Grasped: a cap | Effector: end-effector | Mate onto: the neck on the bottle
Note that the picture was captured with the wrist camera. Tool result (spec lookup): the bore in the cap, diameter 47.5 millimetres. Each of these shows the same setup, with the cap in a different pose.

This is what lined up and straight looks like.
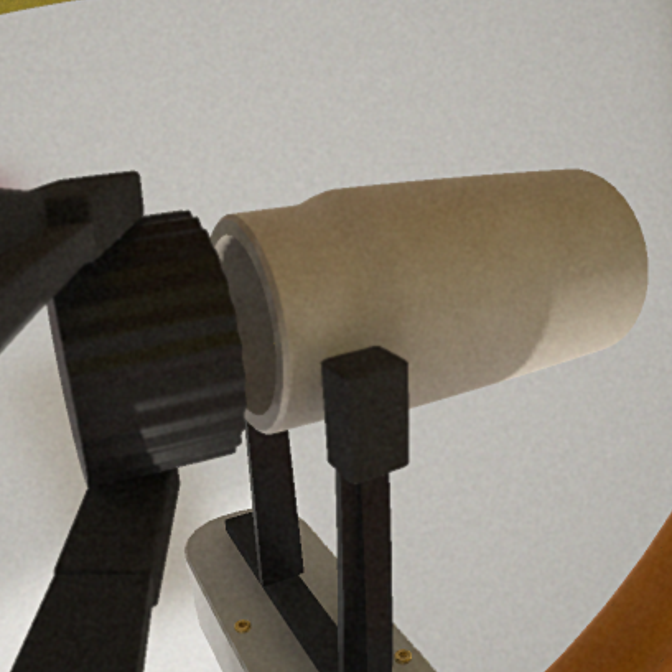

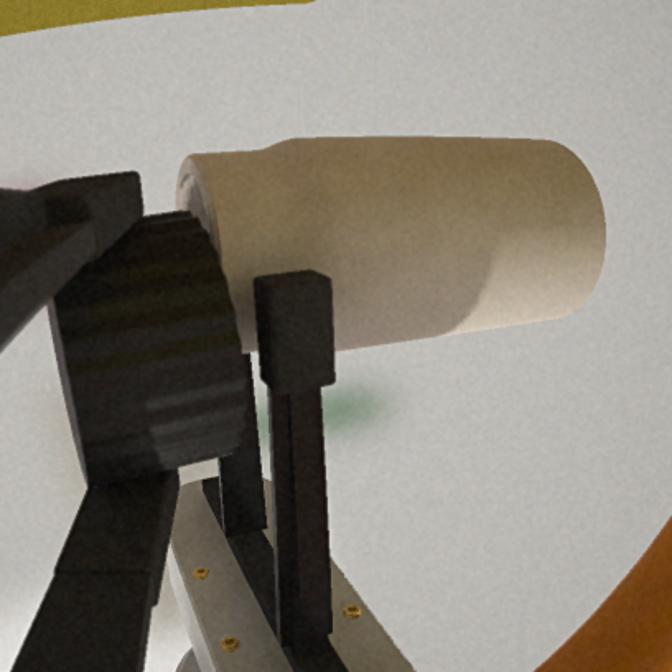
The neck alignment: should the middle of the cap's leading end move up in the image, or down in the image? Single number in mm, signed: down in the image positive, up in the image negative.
-16.7

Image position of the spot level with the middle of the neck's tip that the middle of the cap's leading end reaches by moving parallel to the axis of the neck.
x=216, y=331

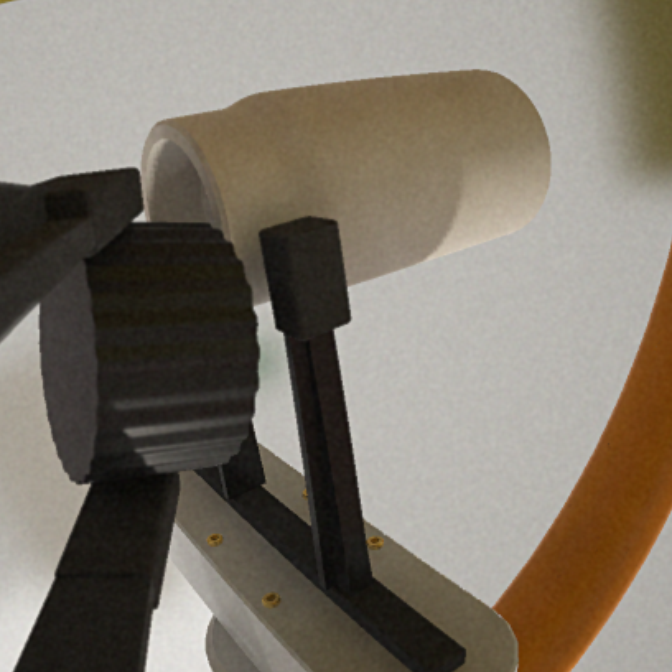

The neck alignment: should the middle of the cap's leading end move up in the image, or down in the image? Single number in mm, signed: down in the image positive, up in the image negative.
-26.9

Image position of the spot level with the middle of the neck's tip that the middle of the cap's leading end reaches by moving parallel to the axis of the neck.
x=228, y=335

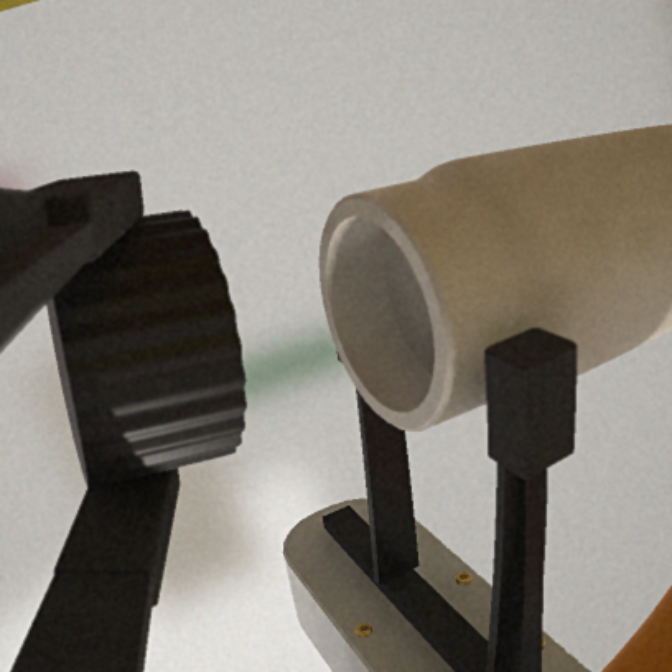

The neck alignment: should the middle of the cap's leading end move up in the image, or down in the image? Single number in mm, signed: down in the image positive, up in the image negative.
6.6

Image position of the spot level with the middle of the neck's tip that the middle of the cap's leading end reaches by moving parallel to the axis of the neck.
x=323, y=298
